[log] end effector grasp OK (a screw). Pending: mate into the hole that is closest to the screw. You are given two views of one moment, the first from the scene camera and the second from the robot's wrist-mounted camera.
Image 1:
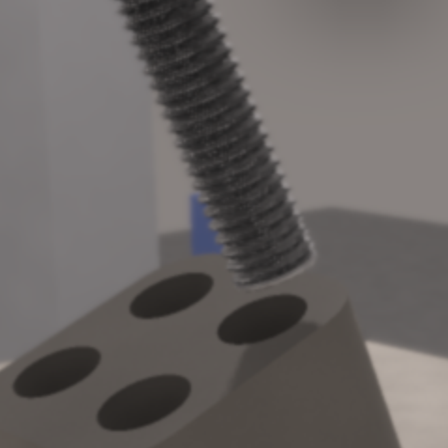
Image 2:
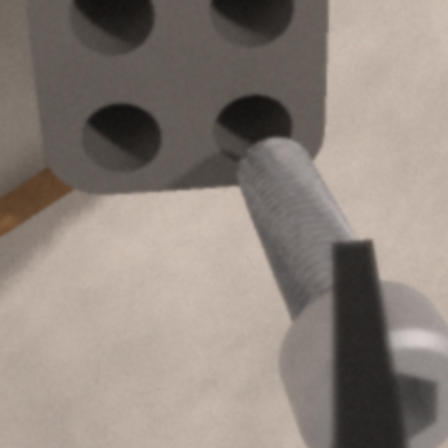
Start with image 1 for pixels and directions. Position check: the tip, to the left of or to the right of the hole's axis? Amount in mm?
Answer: 5.4 mm right
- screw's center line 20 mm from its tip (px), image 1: x=233, y=167
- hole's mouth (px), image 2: x=253, y=129
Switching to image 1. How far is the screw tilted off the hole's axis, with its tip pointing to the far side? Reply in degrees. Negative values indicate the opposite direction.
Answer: -8.5
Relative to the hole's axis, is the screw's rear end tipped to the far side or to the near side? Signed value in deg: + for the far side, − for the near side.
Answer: 8.5
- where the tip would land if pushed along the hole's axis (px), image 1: x=292, y=314
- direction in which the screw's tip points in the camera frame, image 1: [0.34, 0.85, 0.40]
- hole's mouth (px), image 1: x=262, y=319
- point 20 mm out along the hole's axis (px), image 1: x=224, y=221
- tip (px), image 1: x=277, y=272
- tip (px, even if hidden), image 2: x=273, y=171
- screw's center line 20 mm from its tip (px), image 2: x=294, y=214
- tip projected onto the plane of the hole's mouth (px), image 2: x=267, y=149
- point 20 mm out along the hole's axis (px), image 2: x=266, y=181
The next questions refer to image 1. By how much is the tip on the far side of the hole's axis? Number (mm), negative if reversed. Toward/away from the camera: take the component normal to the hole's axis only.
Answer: -2.7
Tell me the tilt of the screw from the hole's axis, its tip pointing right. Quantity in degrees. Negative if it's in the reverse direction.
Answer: 2.3
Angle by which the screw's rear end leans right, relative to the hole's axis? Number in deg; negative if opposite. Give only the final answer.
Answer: -2.3
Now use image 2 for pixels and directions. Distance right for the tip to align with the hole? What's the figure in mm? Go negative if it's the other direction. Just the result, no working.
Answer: -1.9
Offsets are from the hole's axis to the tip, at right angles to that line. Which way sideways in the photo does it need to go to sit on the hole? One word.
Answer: left
